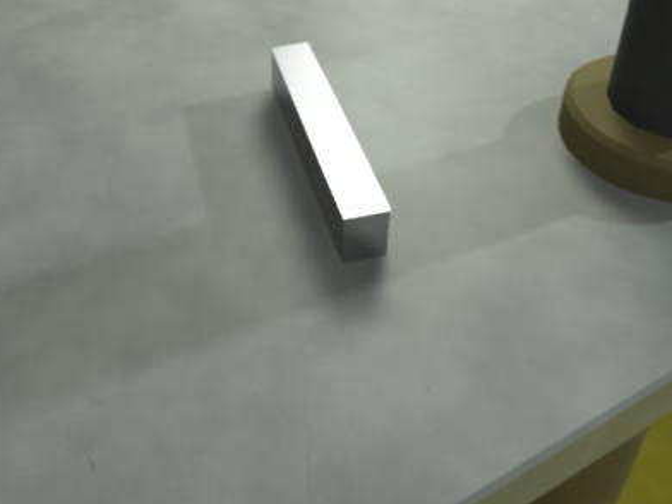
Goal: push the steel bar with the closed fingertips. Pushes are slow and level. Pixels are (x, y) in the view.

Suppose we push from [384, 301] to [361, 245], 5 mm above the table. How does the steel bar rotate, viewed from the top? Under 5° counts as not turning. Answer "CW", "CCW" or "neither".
neither
